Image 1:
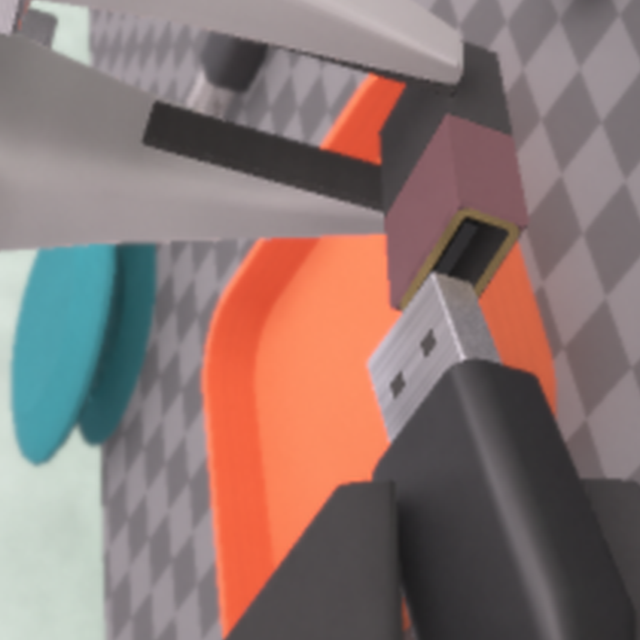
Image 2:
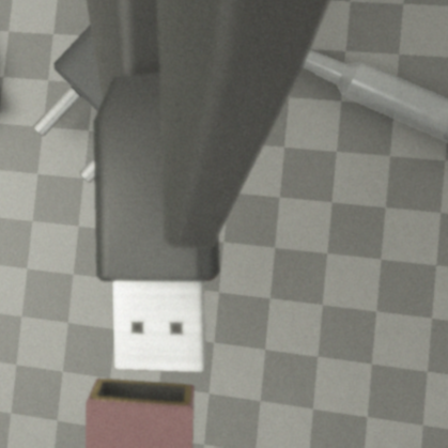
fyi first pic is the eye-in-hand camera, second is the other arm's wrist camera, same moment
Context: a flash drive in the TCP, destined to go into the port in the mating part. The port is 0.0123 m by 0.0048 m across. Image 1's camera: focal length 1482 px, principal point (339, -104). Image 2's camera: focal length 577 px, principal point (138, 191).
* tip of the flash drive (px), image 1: (417, 322)
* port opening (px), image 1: (458, 268)
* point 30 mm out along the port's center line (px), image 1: (492, 545)
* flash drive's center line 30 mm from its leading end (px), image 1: (518, 619)
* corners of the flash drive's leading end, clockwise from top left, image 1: (431, 269), (472, 281), (404, 372), (364, 362)
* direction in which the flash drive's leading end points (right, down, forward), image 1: [-0.21, -0.49, 0.85]
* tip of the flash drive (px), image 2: (161, 367)
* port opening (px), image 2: (141, 391)
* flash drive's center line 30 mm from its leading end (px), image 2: (155, 148)
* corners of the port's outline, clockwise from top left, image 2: (102, 381), (185, 386), (184, 402), (96, 396)
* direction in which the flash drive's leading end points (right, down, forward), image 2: [0.02, 1.00, -0.06]
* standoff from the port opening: 5.3 mm
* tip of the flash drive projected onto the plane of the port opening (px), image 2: (160, 404)
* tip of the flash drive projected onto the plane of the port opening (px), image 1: (414, 280)
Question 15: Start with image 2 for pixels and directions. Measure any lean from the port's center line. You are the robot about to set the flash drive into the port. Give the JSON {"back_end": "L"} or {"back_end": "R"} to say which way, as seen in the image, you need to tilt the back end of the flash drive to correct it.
{"back_end": "R"}
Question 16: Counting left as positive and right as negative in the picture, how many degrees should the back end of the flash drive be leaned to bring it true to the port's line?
-2°
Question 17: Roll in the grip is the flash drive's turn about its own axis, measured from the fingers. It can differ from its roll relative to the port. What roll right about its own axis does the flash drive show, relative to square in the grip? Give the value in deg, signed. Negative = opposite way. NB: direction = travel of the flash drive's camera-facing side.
-30
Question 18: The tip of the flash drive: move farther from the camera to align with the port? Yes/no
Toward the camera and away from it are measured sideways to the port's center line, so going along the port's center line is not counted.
yes
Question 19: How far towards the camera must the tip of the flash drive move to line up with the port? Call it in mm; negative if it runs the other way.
-3.5
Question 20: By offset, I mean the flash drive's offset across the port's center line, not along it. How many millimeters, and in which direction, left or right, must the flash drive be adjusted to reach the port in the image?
2.7 mm, left
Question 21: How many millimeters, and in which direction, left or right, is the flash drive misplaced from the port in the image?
2.7 mm, right
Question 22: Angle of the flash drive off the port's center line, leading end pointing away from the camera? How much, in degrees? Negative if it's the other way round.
-11
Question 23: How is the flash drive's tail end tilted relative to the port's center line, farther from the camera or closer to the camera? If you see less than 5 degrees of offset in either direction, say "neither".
farther
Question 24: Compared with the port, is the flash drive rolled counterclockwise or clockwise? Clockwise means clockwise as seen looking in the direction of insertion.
clockwise
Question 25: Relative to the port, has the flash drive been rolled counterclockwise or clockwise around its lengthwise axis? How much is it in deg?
clockwise, 6 degrees
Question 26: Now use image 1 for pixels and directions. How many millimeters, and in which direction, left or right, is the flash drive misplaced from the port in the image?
4.3 mm, left
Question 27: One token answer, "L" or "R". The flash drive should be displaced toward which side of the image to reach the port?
R
